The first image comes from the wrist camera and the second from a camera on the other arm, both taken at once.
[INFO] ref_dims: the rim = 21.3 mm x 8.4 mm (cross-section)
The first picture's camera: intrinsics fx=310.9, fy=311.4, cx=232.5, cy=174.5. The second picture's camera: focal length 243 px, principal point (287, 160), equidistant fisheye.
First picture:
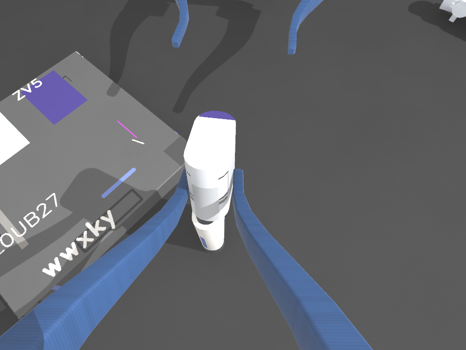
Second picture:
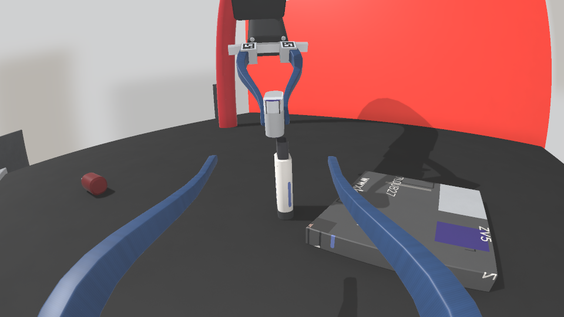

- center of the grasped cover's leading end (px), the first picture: (213, 191)
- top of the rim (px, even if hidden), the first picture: (204, 190)
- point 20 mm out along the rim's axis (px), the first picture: (198, 168)
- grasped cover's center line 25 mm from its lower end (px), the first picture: (211, 144)
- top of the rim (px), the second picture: (281, 139)
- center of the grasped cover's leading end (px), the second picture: (275, 130)
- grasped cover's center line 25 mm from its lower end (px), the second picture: (273, 99)
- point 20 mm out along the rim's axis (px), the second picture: (280, 113)
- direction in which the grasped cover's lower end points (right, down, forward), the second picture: [0.02, 0.84, 0.54]
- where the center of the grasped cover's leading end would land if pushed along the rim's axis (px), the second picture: (275, 139)
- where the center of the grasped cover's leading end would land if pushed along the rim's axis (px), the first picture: (215, 198)

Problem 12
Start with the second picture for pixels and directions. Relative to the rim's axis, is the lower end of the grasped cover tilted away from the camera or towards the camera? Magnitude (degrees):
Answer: away, 15°

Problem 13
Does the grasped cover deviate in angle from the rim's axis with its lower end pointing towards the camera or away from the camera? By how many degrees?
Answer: away, 15°

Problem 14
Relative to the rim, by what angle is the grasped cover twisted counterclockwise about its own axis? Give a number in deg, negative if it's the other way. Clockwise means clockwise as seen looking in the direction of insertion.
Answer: -7

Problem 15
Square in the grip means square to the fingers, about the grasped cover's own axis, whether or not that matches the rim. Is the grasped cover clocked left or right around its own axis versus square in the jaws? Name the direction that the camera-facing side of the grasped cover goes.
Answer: left

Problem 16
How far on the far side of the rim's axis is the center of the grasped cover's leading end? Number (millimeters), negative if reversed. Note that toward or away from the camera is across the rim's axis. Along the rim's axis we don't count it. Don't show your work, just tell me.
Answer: 3.1

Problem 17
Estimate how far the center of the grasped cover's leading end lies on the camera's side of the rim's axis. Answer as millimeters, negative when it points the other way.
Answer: -3.1

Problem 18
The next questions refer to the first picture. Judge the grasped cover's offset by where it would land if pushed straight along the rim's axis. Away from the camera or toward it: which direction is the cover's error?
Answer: Toward the camera.

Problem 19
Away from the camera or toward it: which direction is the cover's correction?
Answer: Away from the camera.
